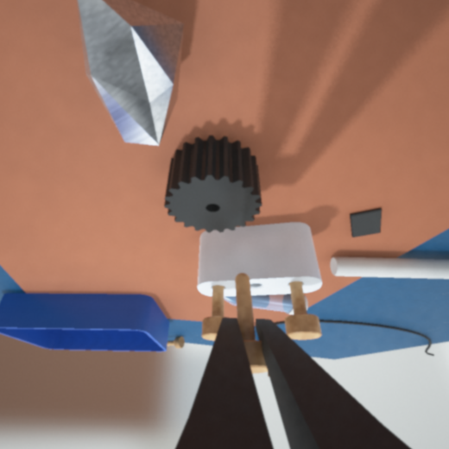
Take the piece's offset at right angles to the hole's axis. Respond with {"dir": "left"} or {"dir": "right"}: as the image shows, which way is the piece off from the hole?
{"dir": "left"}

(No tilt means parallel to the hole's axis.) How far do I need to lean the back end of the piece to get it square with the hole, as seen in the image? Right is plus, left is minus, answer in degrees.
-2°

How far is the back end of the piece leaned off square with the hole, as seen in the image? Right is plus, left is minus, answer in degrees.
2°

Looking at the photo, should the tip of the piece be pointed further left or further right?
It should be pointed further right.

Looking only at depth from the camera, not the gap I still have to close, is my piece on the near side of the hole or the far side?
It's on the near side.

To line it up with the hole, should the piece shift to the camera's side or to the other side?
the other side
